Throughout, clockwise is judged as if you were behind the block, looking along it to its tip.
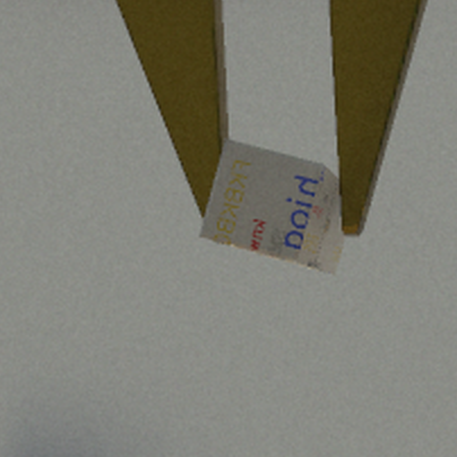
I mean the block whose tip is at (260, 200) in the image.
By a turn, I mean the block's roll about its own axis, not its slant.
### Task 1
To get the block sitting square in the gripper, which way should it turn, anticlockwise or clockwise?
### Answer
clockwise
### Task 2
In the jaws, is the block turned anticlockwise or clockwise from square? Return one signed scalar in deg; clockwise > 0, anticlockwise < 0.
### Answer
-18
